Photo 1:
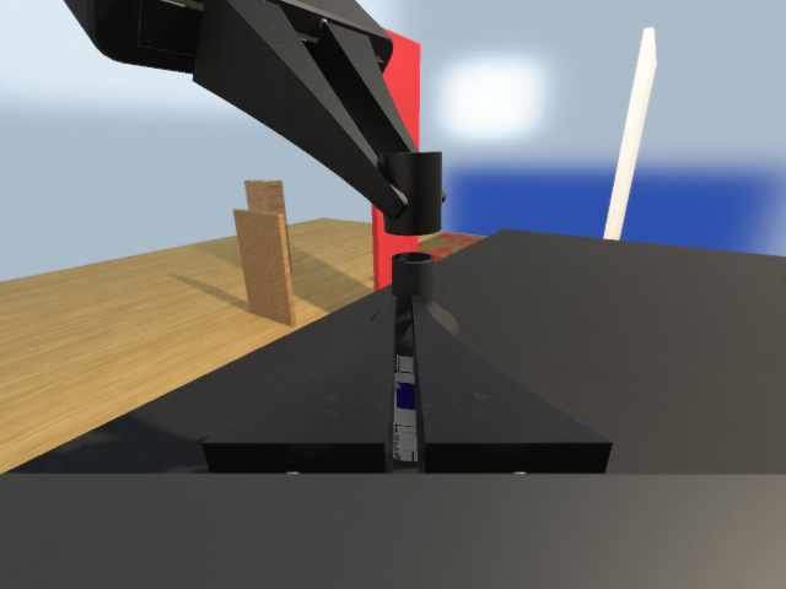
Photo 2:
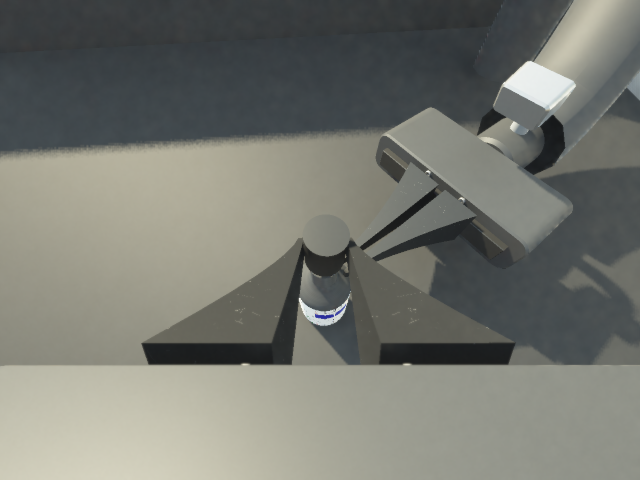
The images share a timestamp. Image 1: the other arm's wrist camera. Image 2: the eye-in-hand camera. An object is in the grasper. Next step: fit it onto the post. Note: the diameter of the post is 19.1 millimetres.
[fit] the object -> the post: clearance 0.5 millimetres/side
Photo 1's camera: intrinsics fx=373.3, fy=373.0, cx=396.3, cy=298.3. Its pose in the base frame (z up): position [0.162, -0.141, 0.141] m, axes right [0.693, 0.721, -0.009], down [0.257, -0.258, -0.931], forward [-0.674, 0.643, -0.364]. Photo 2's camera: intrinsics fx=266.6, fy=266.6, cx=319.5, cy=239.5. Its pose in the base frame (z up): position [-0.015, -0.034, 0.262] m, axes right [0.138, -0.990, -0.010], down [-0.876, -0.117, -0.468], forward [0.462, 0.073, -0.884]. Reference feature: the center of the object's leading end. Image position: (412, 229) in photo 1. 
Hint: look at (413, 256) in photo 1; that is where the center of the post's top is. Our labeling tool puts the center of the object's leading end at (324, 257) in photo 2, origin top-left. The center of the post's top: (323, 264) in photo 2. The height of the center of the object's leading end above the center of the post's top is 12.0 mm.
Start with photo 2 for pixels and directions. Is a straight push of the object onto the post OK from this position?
Yes. It's lined up and straight, so slide it straight on.
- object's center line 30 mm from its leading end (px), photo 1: (410, 154)
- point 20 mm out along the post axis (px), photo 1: (413, 210)
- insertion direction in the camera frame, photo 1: [0.01, 0.93, 0.36]
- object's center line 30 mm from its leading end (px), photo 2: (326, 235)
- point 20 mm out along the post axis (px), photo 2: (324, 251)
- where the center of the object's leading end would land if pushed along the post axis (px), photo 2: (324, 265)
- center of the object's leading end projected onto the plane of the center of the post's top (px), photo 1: (412, 256)
